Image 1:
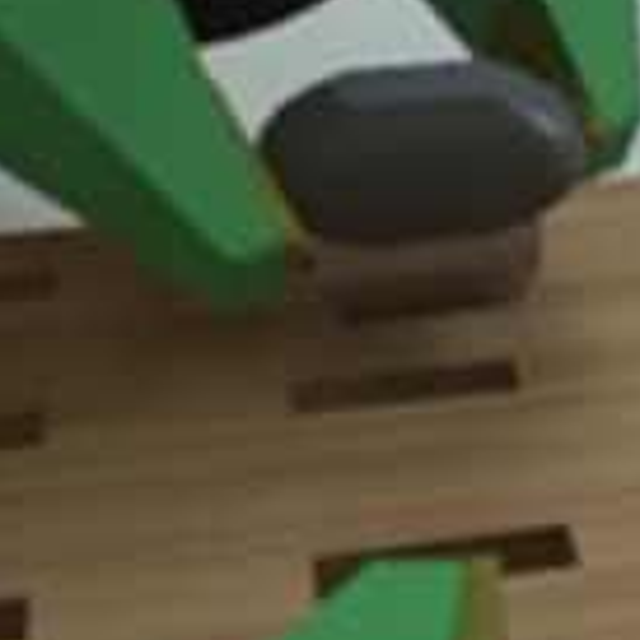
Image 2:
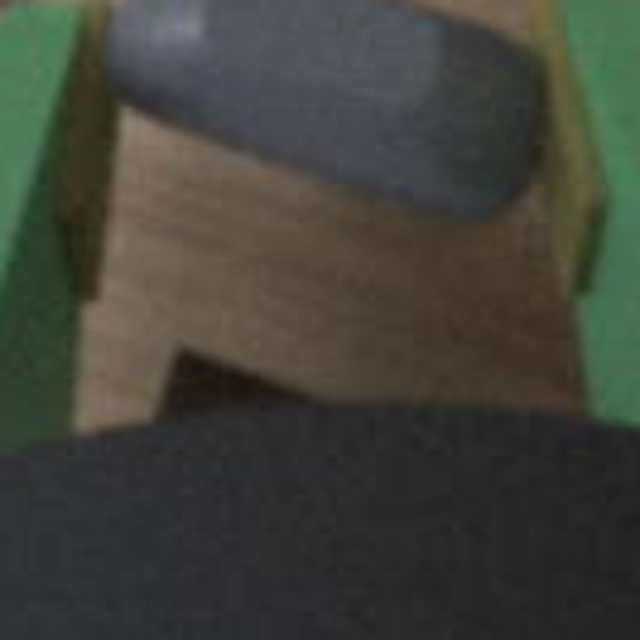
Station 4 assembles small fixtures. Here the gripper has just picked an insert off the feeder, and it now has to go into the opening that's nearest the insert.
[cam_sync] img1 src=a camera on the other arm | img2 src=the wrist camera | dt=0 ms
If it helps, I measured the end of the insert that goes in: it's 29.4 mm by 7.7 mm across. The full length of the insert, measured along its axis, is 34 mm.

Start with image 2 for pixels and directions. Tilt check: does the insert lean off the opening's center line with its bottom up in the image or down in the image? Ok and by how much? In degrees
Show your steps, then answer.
Bottom at [329, 152]
30 mm back along its center line: [321, 51]
If it were straight, that would be at [305, 92]
The difference has a component of 40.9 px up in the image
At about 11.46 px/mm, that's 40.9 / 11.46 = 3.6 mm
Its top leans asin(3.6 / 30) = 7° that way, so its bottom points down in the image
=> Down, 7°

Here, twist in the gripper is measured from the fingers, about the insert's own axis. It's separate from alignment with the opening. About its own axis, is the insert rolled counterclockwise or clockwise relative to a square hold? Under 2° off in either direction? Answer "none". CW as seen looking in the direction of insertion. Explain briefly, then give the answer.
Across its bottom, its midline runs from [230, 120] to [431, 186]
Square in the fingers, that would run from [224, 156] to [435, 149]
So it's rolled about 20° clockwise
=> Clockwise

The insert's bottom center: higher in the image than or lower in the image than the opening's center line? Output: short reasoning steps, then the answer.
Bottom at [329, 152], opening at [396, 99]
Gap along the axis ≈ 7.1 mm
Pushed straight in, it lands at [333, 163]
Its miss has a component of 62.9 px down in the image
Scale that way ≈ 8.89 px/mm
Offset = 62.9 / 8.89 = 7.1 mm
=> Lower

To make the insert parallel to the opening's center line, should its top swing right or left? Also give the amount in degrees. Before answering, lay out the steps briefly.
Bottom at [329, 152]
30 mm back along its center line: [321, 51]
If it were straight, that would be at [305, 92]
The difference has a component of 16.0 px right
At about 11.52 px/mm, that's 16.0 / 11.52 = 1.4 mm
Its top leans asin(1.4 / 30) = 3° that way, so its bottom points left
=> Left, 3°

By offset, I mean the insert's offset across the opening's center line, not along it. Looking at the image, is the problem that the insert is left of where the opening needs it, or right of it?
It's left of it.

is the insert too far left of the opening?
yes
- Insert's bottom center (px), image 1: [427, 301]
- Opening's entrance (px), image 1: [404, 386]
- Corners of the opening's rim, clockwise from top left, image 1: [287, 382], [510, 357], [522, 390], [291, 417]
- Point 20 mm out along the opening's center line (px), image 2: [392, 56]
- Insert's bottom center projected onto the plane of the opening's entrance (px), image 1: [429, 346]

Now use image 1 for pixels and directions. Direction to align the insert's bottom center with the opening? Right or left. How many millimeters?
Left, 3.7 mm
